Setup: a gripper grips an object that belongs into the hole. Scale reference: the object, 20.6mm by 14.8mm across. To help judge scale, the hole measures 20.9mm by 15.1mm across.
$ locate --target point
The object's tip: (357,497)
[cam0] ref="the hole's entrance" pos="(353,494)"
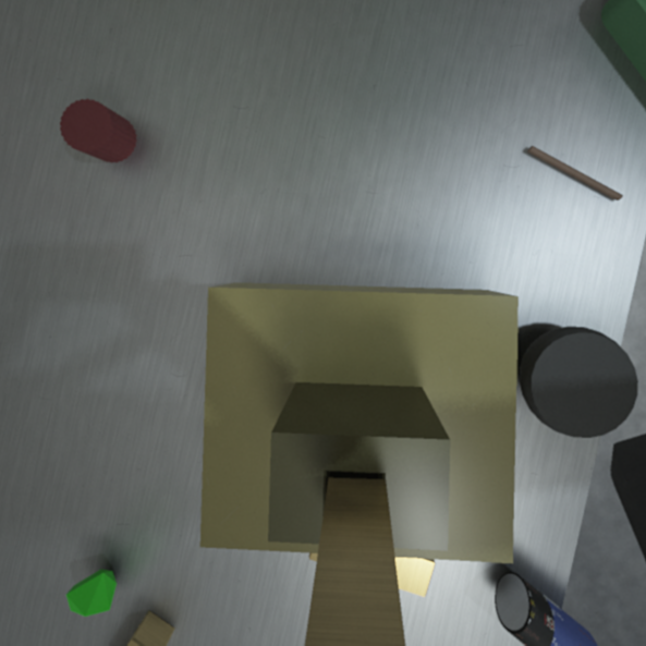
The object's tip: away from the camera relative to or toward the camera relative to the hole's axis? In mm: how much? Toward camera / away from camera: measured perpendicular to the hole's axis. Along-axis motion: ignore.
0.8 mm away
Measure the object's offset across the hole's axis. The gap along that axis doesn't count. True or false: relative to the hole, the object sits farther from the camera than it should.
True
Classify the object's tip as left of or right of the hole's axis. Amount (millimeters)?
1.2 mm right
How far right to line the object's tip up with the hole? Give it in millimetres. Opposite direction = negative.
-1.2
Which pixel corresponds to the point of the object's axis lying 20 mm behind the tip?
(356,552)
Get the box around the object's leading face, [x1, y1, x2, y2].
[331, 478, 383, 516]
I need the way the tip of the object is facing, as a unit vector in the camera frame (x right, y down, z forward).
[0.04, 0.01, 1.00]
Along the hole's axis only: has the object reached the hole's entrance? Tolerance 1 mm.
Yes
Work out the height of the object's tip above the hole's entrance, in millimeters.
0.3
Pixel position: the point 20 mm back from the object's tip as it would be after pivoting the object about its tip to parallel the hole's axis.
(357,552)
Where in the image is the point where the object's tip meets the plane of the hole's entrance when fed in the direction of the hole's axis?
(357,496)
